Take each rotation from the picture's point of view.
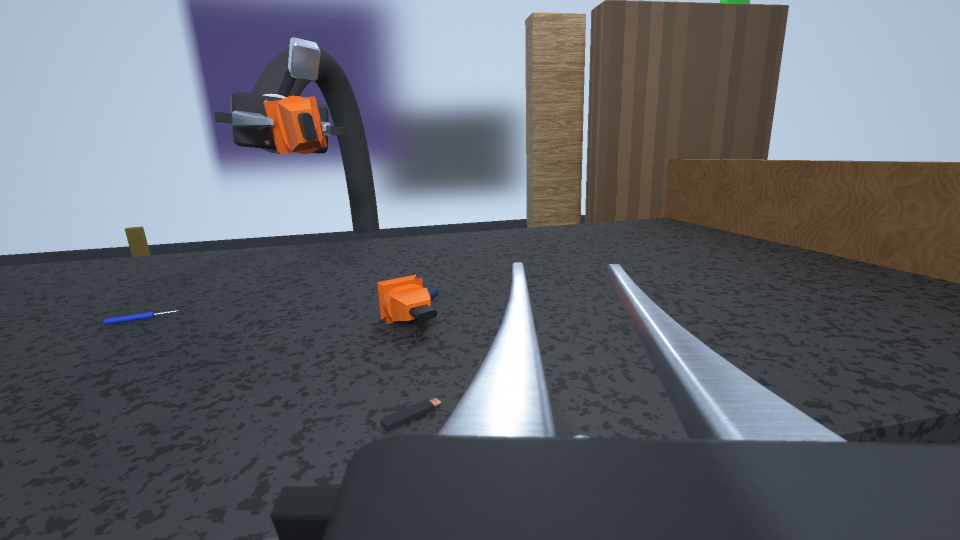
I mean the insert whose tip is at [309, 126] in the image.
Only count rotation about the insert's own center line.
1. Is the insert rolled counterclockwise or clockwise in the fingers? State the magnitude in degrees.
counterclockwise, 15°
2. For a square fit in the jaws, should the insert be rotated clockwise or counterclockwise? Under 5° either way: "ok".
clockwise
